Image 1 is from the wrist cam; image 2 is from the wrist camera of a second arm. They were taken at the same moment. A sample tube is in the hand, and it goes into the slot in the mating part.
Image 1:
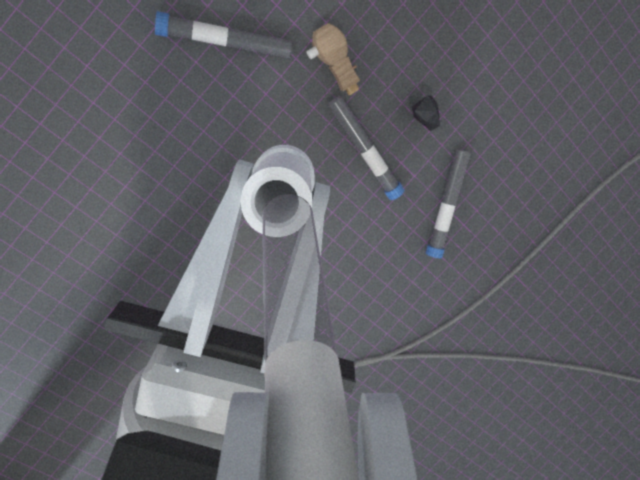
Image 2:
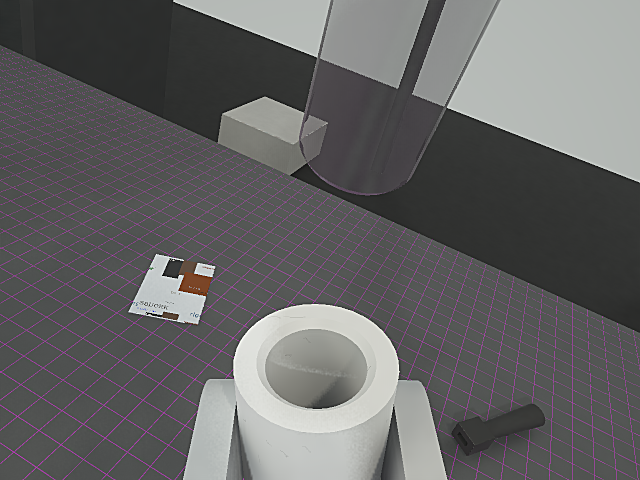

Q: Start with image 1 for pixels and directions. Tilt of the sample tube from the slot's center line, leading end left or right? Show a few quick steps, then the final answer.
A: Leading end at (287, 214)
50 mm back along its center line: (302, 367)
If it were straight, that would be at (276, 282)
The difference has a component of 23.4 px right
At about 6.06 px/mm, that's 23.4 / 6.06 = 3.9 mm
Its rear end leans asin(3.9 / 50) = 4° that way, so its leading end points left
=> Left
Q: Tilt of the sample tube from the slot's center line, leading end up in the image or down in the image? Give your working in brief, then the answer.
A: Leading end at (287, 214)
50 mm back along its center line: (302, 367)
If it were straight, that would be at (276, 282)
The difference has a component of 93.5 px down in the image
At about 5.56 px/mm, that's 93.5 / 5.56 = 16.8 mm
Its rear end leans asin(16.8 / 50) = 20° that way, so its leading end points up in the image
=> Up
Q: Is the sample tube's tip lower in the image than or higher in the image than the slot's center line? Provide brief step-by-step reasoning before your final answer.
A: Leading end at (287, 214), slot at (276, 202)
Gap along the axis ≈ 28.2 mm
Pushed straight in, it lands at (290, 194)
Its miss has a component of 8.4 px up in the image
Scale that way ≈ 3.22 px/mm
Offset = 8.4 / 3.22 = 2.6 mm
=> Higher
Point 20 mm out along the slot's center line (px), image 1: (272, 217)
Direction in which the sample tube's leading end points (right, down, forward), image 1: [-0.10, -0.57, 0.81]
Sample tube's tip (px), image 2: (355, 154)
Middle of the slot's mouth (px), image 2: (316, 360)
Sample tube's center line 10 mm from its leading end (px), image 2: (384, 76)
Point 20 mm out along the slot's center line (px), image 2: (321, 236)
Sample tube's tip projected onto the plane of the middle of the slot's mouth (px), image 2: (341, 339)
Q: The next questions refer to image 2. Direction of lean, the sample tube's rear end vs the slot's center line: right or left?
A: Right
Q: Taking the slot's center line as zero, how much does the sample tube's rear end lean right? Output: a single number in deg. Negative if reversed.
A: 11
